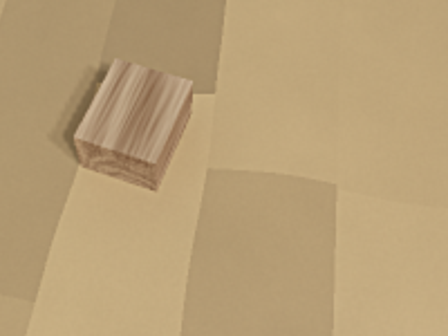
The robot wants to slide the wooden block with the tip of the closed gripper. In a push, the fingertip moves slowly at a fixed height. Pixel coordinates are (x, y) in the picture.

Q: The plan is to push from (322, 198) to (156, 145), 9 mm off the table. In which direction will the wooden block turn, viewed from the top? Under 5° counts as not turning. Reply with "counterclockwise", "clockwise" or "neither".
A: clockwise
